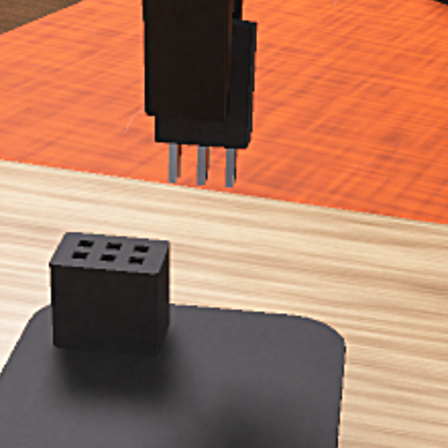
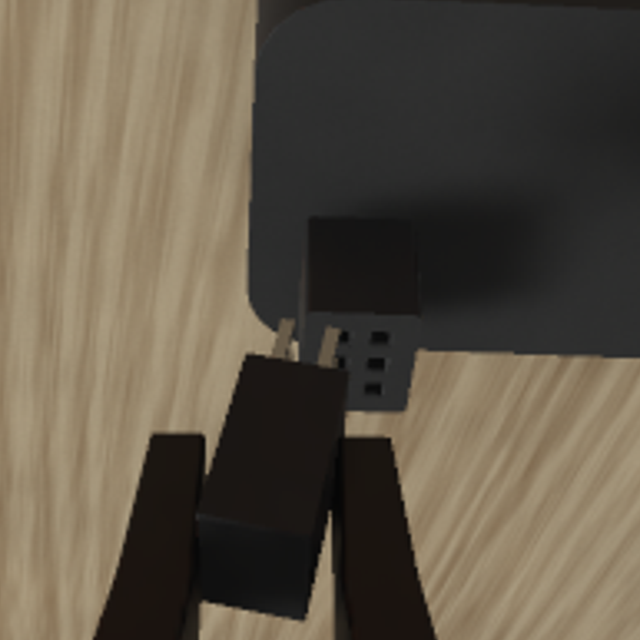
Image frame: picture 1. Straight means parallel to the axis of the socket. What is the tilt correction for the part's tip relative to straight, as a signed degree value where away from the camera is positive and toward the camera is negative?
+11°

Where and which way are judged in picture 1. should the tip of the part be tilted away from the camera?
yes

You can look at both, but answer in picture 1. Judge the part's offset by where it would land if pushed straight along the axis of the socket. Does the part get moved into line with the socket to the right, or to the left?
left

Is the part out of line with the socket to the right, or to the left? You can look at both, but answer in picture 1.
right

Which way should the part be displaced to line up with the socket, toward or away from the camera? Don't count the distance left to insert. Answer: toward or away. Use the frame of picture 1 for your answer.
toward
